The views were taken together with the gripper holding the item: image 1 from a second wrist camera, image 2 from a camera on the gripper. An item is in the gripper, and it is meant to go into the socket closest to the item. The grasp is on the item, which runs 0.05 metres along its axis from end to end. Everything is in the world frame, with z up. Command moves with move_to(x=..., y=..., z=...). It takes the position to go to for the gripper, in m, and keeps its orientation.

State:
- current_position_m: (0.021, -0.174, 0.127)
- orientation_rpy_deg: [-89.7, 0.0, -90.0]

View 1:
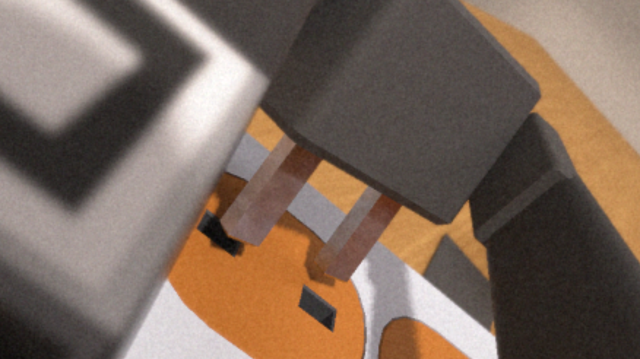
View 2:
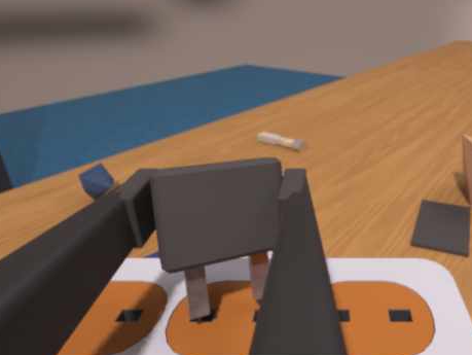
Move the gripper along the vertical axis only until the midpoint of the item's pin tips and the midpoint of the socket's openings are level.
move_to(x=0.021, y=-0.174, z=0.123)
